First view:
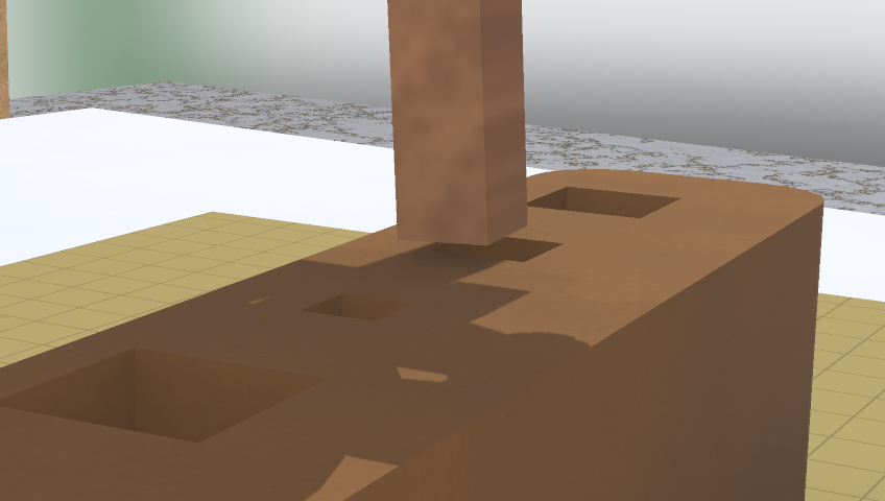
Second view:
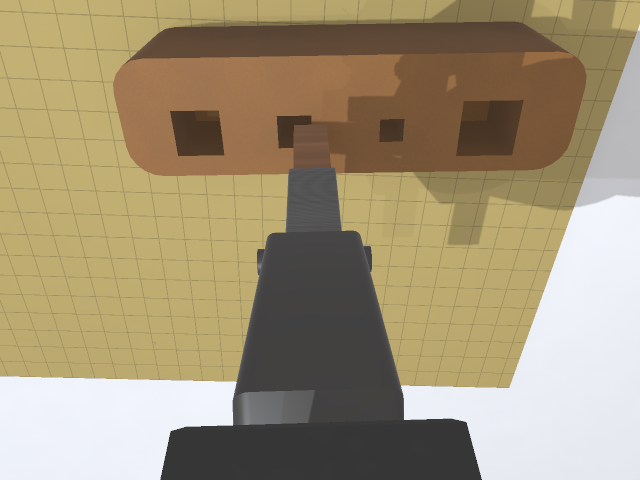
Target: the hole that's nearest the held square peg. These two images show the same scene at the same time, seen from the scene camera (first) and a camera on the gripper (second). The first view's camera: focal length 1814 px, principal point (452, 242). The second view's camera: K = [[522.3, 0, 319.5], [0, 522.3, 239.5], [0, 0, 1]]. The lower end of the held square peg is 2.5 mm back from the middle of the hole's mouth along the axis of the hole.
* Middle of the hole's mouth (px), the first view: (497, 247)
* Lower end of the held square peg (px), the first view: (463, 232)
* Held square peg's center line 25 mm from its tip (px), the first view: (455, 17)
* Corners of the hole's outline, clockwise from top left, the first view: (429, 250), (472, 232), (564, 243), (523, 262)
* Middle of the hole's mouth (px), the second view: (294, 132)
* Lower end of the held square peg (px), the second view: (310, 139)
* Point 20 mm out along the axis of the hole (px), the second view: (292, 155)
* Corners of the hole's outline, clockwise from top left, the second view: (276, 116), (311, 115), (312, 147), (278, 148)
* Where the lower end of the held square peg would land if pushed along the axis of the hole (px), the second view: (310, 136)
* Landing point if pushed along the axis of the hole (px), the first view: (462, 253)
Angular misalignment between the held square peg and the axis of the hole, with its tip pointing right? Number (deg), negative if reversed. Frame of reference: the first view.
+3.3
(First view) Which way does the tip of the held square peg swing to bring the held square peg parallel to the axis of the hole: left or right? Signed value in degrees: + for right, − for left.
-3.3
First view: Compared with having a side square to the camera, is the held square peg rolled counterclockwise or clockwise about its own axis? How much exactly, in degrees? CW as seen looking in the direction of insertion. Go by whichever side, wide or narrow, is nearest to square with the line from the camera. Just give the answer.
Clockwise, 25.7 degrees
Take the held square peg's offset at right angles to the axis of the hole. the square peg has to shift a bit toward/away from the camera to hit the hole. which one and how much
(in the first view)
away, 4 mm
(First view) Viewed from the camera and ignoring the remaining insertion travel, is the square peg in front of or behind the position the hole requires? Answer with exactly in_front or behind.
in_front
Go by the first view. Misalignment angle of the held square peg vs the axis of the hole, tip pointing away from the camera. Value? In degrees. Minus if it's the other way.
+0.4
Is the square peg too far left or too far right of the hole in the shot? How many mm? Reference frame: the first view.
Left, 4 mm
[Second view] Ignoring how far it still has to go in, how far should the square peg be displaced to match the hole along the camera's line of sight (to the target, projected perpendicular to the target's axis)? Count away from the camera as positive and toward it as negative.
-1 mm
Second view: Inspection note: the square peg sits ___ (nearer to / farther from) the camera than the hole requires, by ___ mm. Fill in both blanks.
Farther from, 1 mm
